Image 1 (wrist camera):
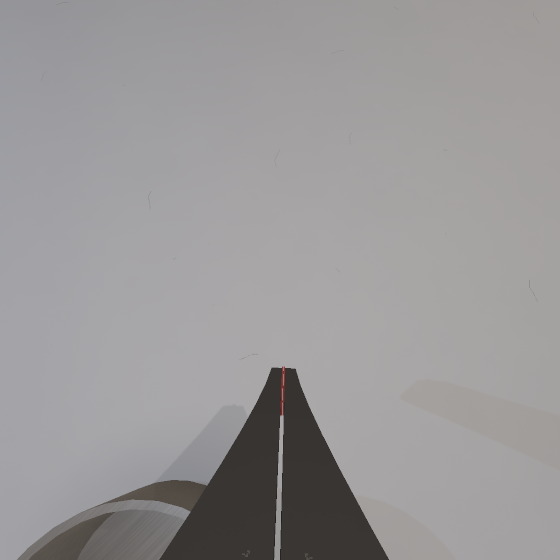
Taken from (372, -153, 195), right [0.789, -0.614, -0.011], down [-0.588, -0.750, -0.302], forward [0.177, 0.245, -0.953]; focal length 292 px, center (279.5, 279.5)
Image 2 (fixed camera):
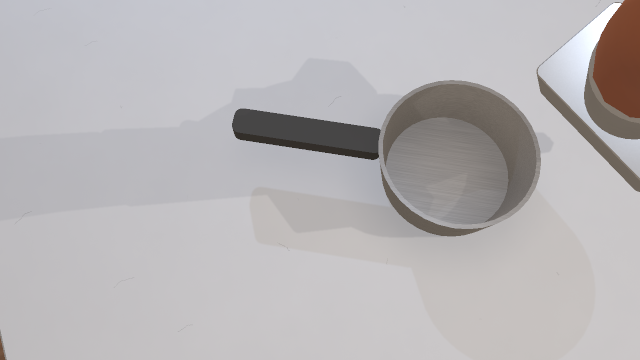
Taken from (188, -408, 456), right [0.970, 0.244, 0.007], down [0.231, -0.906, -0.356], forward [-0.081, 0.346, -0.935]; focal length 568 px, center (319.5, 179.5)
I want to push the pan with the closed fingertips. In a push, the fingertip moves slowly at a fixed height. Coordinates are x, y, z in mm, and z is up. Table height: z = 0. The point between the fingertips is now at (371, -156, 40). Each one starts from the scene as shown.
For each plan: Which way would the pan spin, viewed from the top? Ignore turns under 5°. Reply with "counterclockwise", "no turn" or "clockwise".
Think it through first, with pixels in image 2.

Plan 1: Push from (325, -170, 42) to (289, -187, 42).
Center of mass: (439, 163)
Path: (552, 134) to (506, 142)
Looking along the push, its line passes 1 mm left of the center of mass.
That leaves almost no lever to turn it.
Answer: no turn

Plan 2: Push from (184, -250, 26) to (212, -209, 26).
Center of mass: (439, 163)
Path: (359, 190) to (403, 154)
Looking along the push, its line passes 24 mm left of the center of mass.
Pushing on the left turns it clockwise.
Answer: clockwise

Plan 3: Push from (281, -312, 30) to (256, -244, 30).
Center of mass: (439, 163)
Path: (467, 294) to (449, 203)
Looking along the push, its line passes 1 mm left of the center of mass.
That leaves almost no lever to turn it.
Answer: no turn

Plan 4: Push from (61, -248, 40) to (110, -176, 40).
Center of mass: (439, 163)
Path: (210, 147) to (294, 84)
Looking along the push, its line passes 127 mm left of the center of mass.
Pushing on the left turns it clockwise.
Answer: clockwise

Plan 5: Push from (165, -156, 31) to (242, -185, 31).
Center of mass: (439, 163)
Path: (362, 83) to (445, 133)
Looking along the push, its line passes 21 mm left of the center of mass.
Pushing on the left turns it clockwise.
Answer: clockwise

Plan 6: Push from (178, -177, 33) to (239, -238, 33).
Center of mass: (439, 163)
Path: (371, 107) to (430, 191)
Looking along the push, its line passes 26 mm right of the center of mass.
Pushing on the right turns it counterclockwise.
Answer: counterclockwise
